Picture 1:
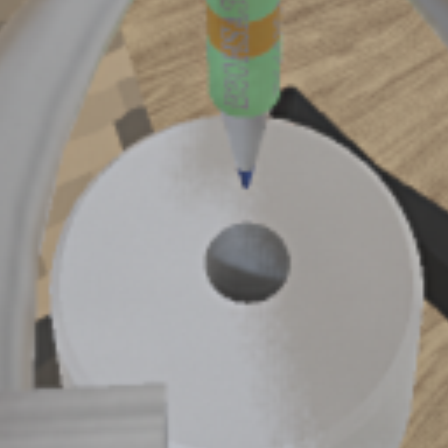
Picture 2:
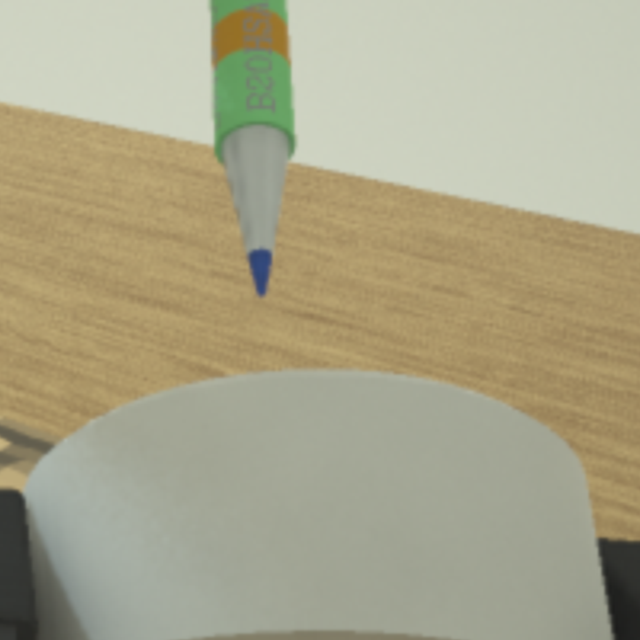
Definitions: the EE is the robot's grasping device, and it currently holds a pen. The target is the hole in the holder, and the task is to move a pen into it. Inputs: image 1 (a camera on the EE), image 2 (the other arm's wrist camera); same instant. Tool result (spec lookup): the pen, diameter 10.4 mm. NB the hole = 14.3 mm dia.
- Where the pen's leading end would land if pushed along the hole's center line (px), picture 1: (247, 285)
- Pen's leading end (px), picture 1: (245, 185)
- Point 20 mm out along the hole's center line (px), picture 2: (295, 345)
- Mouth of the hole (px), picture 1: (247, 262)

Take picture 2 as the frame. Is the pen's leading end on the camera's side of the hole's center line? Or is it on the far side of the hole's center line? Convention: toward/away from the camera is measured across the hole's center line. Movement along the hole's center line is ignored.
Camera's side

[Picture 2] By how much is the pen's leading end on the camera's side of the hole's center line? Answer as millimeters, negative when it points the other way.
1.8
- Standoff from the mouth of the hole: 26.6 mm
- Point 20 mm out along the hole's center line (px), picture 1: (246, 188)
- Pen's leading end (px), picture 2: (261, 294)
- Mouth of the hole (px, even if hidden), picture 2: (304, 494)
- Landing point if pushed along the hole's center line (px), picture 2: (270, 489)

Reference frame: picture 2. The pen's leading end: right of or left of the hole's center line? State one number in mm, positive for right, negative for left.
-3.7

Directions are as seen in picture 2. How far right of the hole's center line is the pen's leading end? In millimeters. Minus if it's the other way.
-3.7
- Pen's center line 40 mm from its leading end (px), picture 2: (250, 50)
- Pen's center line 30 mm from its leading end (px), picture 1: (244, 54)
